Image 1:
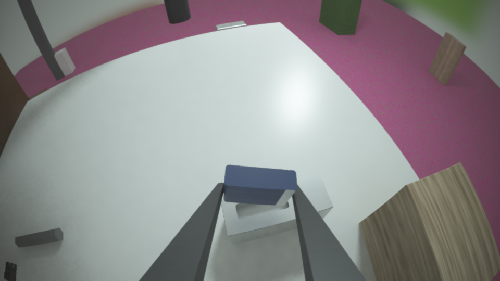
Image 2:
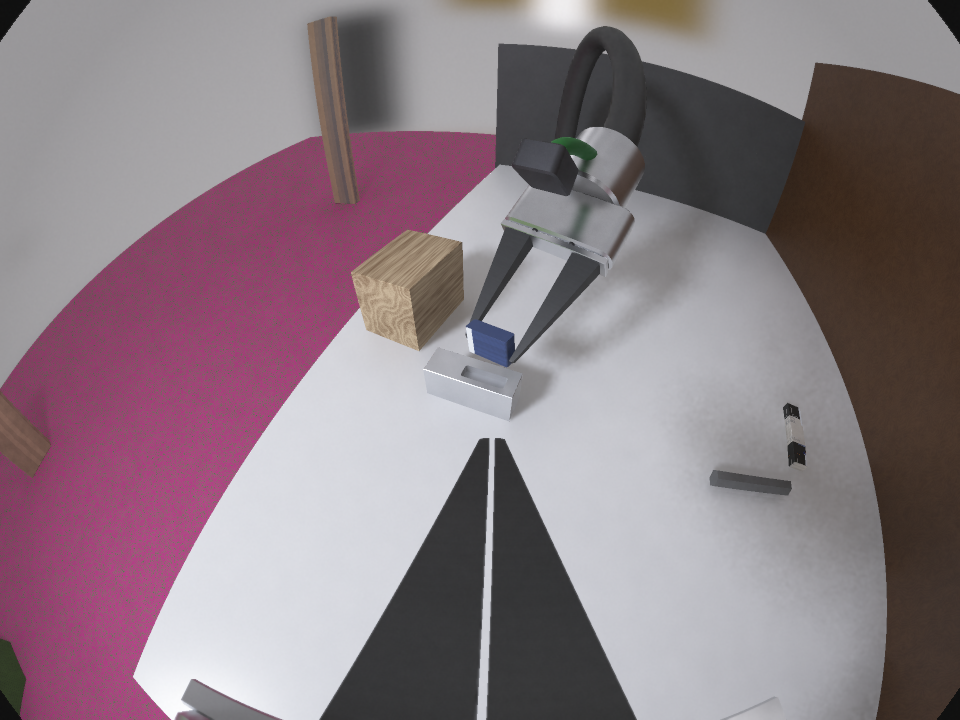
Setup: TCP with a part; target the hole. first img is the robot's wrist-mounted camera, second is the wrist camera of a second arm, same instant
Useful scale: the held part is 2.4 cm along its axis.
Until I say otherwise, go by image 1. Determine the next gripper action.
Swing the part's top 9° to the left, pivoting on its lower end. Twist it 16° anticlockwise, as seen from its top. Shift the part 5.0 mm to the right and 2.9 mm further from the camera. Then slide it straight in.

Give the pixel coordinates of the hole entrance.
(262,206)

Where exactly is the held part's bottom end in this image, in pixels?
(255,195)

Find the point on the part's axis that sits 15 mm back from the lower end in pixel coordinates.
(258,185)

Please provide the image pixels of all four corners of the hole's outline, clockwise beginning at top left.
(234,204), (284,192), (290,207), (238,220)

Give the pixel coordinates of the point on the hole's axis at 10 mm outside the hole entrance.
(262,201)

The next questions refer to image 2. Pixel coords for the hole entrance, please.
(484,376)

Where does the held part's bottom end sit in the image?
(491,354)

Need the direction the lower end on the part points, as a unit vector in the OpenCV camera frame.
[0.10, 0.74, 0.67]

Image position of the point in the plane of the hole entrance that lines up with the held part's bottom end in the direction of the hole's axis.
(490,377)

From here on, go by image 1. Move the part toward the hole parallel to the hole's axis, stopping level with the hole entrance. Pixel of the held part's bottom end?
(255,209)

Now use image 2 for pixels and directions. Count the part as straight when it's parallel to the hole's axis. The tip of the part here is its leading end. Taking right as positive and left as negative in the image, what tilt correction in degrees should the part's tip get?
-6°

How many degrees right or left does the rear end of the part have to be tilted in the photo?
6° right.
